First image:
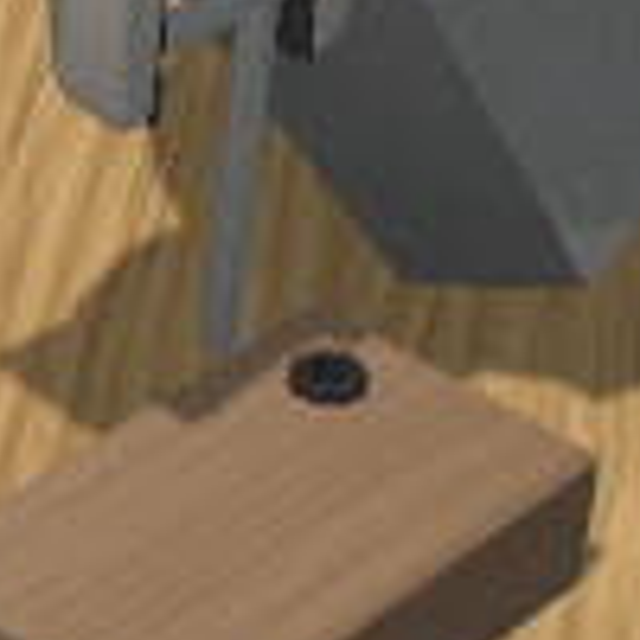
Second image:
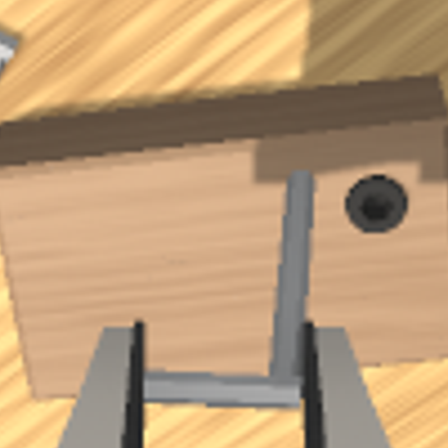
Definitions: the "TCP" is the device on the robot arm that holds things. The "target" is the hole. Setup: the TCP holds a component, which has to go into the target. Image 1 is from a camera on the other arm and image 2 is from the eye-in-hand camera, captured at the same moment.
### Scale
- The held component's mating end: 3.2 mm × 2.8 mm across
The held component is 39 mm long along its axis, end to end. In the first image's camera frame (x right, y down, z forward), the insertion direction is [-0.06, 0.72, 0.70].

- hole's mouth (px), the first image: (329, 370)
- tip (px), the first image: (215, 348)
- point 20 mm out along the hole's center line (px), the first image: (351, 169)
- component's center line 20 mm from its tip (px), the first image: (238, 164)
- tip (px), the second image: (301, 179)
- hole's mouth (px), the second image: (377, 207)
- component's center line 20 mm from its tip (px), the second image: (292, 283)
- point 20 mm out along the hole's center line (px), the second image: (391, 292)
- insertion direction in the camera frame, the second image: [0.00, -0.48, 0.88]
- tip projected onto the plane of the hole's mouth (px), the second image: (299, 167)
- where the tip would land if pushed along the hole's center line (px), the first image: (212, 379)
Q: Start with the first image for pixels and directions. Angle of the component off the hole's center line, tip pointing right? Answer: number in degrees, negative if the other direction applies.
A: -2
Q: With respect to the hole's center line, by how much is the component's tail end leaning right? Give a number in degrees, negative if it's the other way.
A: 2
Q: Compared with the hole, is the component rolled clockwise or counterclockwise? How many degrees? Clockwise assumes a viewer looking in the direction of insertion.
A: Can't tell exactly from this view: probably between 17° clockwise and 23° counterclockwise. I'd look again from closer, or from another side.
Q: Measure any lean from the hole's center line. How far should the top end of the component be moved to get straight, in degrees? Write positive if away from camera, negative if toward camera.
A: +8°
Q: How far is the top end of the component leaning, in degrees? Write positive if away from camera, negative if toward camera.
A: -8°
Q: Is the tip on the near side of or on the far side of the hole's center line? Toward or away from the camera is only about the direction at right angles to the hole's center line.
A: near side
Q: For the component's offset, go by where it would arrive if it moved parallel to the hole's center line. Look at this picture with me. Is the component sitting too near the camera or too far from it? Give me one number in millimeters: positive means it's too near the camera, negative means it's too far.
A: +3 mm
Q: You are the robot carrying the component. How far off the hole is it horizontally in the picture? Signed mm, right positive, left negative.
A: -10 mm
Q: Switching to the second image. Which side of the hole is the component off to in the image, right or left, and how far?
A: Left, 8 mm
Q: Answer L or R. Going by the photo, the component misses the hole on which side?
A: L
